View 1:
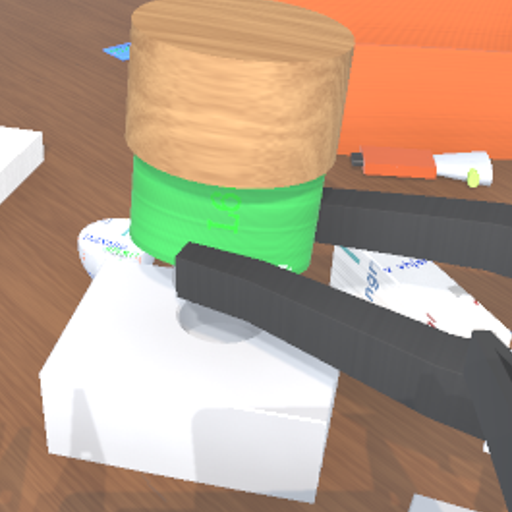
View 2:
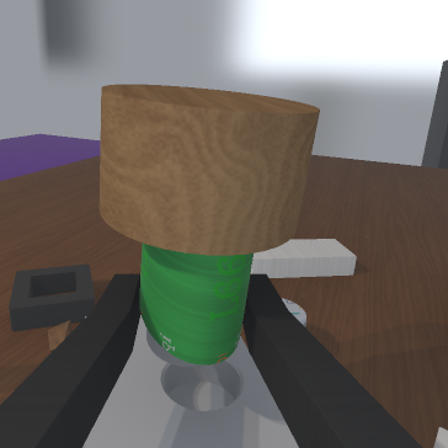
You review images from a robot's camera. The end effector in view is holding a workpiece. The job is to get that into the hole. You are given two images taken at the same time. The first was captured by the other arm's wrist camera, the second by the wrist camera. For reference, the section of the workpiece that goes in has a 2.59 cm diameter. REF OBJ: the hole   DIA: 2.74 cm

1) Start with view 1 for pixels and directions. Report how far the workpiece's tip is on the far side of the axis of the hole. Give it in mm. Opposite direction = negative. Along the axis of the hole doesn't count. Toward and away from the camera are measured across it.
-6
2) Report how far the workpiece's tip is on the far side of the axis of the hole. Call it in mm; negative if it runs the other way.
-6
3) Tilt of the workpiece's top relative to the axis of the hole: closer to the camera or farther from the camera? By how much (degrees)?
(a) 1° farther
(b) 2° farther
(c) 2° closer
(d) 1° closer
b
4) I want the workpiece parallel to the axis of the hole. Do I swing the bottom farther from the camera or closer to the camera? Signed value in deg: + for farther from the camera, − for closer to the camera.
2
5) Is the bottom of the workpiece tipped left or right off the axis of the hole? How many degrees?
4° left
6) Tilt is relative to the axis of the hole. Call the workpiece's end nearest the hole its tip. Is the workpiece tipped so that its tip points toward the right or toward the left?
Its tip points toward the left.
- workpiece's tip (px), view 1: [214, 285]
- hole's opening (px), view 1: [222, 314]
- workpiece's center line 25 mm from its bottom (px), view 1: [223, 212]
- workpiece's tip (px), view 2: [184, 340]
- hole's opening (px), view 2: [202, 377]
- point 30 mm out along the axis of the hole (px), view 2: [206, 302]
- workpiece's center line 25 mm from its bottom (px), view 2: [191, 275]
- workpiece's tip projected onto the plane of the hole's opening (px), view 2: [182, 377]
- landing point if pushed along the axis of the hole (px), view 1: [213, 326]
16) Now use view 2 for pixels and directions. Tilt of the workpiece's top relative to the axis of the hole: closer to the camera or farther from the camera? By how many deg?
2° closer
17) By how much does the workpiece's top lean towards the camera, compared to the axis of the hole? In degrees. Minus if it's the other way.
2
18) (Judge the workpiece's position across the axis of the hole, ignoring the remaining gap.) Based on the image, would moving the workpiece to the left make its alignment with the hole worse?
Yes
